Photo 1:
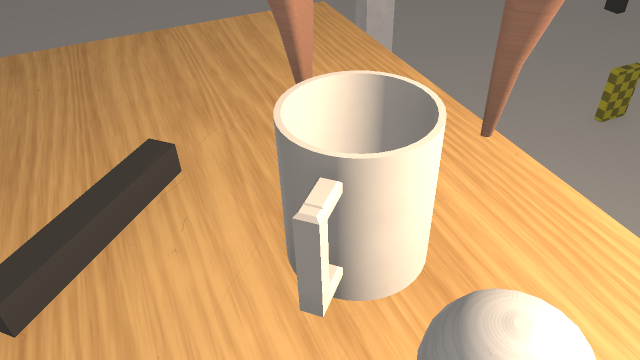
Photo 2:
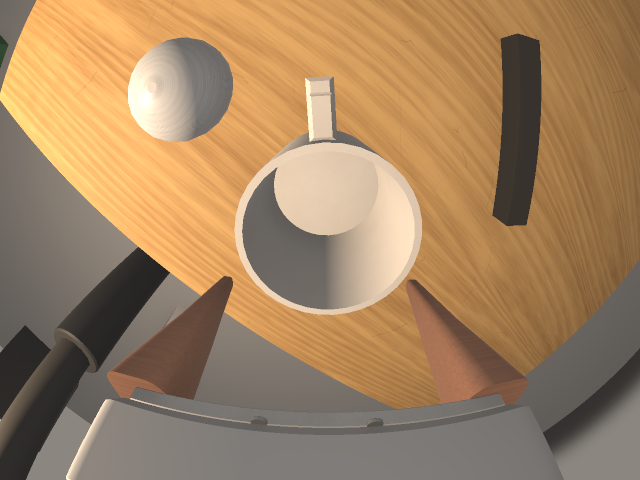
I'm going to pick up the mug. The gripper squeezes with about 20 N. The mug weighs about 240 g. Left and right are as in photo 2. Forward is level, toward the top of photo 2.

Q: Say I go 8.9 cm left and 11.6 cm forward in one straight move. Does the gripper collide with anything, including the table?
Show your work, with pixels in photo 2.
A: Path of the gripper's tip: (319, 283) to (144, 83)
Height above the table: 7.1 cm to 7.1 cm
After 1.8 cm, a finger hits the mug at (404, 275).
Answer: Yes.
